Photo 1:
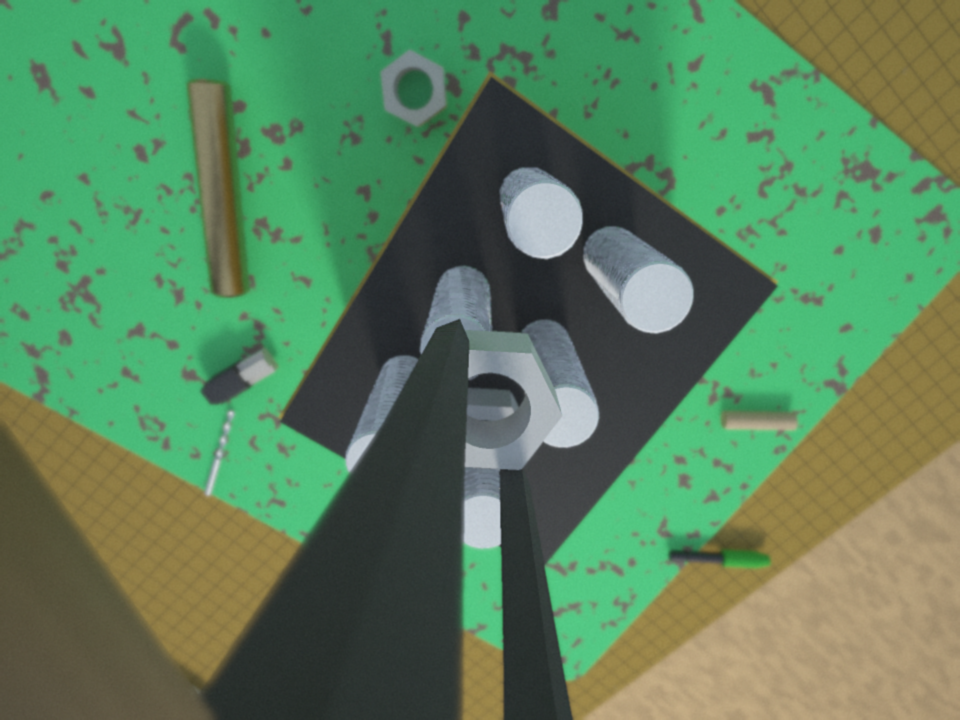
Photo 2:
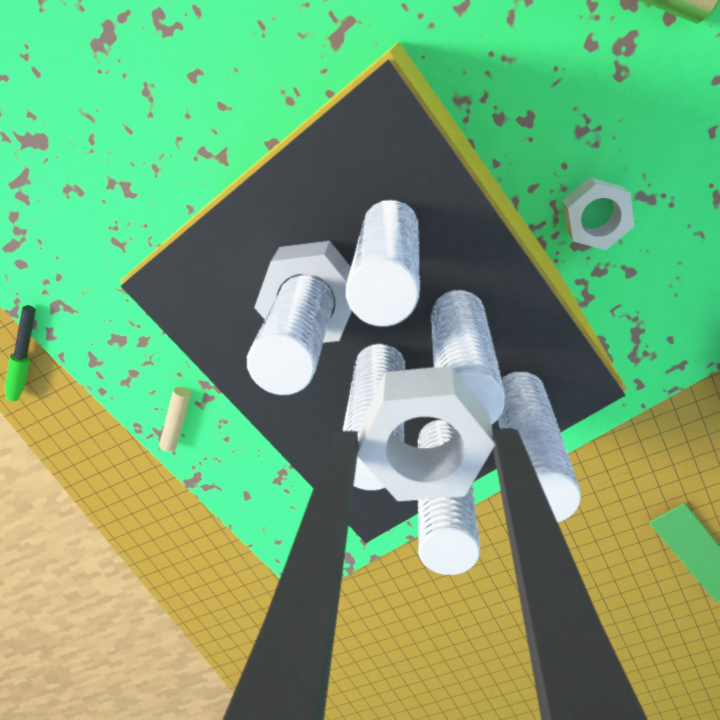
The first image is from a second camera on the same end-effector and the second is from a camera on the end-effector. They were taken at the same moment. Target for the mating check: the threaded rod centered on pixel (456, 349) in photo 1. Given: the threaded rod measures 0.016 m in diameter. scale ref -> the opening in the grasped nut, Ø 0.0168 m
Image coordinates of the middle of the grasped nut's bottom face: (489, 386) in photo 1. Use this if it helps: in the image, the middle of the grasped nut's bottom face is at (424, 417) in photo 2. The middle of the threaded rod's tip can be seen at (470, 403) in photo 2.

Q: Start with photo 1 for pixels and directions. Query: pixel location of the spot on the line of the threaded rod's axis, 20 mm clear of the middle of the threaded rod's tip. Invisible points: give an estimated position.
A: (451, 383)
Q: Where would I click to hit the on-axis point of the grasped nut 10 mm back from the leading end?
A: (489, 404)
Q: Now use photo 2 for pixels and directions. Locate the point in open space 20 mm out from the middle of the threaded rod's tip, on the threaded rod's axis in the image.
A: (477, 451)
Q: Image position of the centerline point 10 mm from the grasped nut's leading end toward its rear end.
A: (424, 441)
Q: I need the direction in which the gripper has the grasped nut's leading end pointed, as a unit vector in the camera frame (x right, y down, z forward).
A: [0.07, -0.44, 0.90]
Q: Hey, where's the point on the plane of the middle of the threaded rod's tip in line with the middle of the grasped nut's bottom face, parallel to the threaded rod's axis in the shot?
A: (424, 417)
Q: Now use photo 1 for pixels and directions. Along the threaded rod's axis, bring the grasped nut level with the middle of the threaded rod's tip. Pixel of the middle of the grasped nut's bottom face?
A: (489, 386)
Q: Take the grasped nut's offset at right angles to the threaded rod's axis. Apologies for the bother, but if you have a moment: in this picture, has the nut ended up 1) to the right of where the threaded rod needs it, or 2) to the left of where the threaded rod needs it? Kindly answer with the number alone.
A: 1
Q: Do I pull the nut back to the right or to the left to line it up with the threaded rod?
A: left
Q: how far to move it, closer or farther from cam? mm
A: closer, 8.2 mm
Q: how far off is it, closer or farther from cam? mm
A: farther, 8.2 mm
